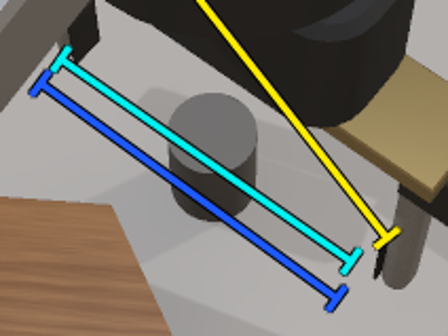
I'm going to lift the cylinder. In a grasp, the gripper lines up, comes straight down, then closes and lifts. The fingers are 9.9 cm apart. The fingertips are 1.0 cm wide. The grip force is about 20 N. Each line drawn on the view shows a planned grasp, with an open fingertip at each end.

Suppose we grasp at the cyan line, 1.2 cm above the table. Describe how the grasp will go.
It's held firmly, and lifts cleanly.
